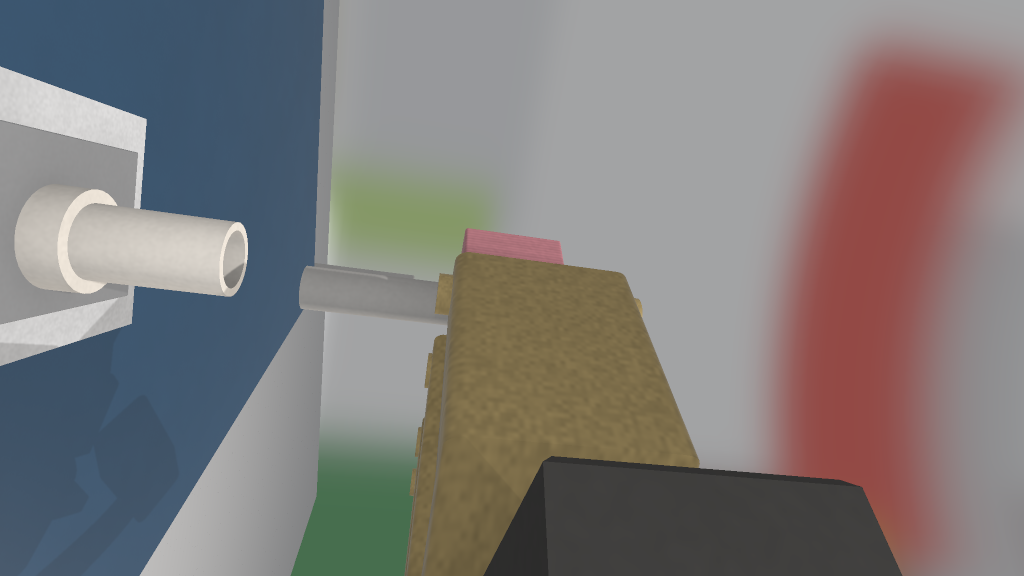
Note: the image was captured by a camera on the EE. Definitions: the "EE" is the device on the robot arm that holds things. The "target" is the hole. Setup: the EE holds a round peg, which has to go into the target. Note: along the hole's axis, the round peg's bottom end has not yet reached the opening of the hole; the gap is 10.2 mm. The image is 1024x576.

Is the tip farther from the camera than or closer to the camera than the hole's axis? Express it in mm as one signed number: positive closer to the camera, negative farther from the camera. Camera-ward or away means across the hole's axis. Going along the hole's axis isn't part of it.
-3.0
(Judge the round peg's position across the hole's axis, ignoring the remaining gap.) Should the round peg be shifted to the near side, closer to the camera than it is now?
Yes
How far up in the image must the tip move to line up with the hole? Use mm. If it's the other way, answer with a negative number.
3.0
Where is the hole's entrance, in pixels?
[234, 259]
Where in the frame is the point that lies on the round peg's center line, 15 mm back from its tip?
[398, 298]
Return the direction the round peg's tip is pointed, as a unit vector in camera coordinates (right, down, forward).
[-0.98, -0.12, -0.14]
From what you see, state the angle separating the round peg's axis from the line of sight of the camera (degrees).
78°
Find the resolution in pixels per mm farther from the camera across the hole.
2.3
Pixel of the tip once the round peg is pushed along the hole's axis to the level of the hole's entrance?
[238, 279]
